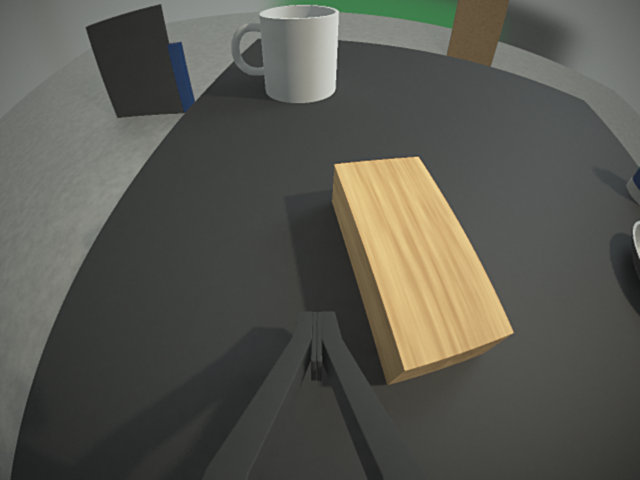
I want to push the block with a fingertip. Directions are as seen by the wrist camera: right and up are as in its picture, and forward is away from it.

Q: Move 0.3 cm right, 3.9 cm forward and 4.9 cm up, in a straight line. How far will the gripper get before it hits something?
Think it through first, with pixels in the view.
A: Path of the gripper's tip: (316, 321) to (322, 223)
Height above the table: 2.1 cm to 1.9 cm
Nothing is in the way.
Answer: All the way

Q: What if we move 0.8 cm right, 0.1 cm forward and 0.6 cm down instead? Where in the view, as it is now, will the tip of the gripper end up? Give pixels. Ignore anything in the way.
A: (334, 332)

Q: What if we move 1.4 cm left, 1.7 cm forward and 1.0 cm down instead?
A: (291, 330)

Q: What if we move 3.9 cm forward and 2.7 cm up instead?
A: (317, 260)

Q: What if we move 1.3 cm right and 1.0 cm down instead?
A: (344, 341)

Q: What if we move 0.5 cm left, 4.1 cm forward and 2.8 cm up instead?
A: (309, 258)

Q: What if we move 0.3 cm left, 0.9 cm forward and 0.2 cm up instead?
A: (311, 312)
